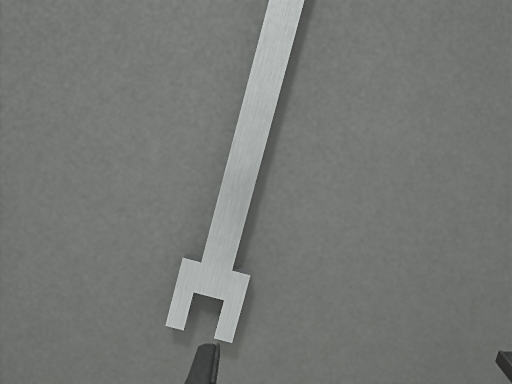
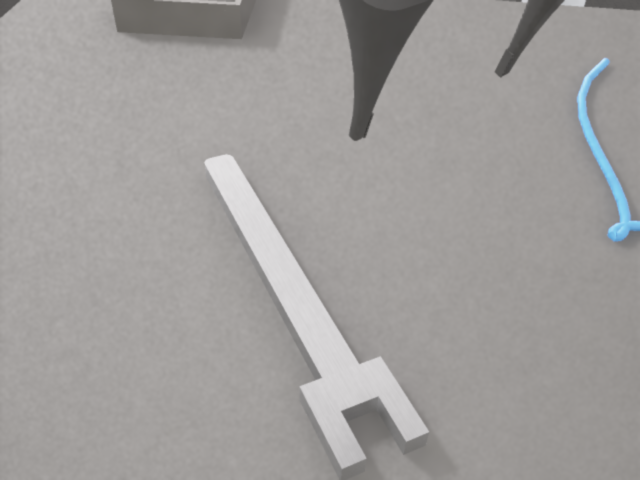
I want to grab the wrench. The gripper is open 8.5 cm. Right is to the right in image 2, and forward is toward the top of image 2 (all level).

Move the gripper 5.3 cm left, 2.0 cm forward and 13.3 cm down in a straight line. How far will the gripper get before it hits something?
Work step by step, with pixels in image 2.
Path of the gripper's tip: (434, 102) to (312, 277)
Height above the table: 14.7 cm to 1.3 cm
Nothing is in the way.
Answer: All the way
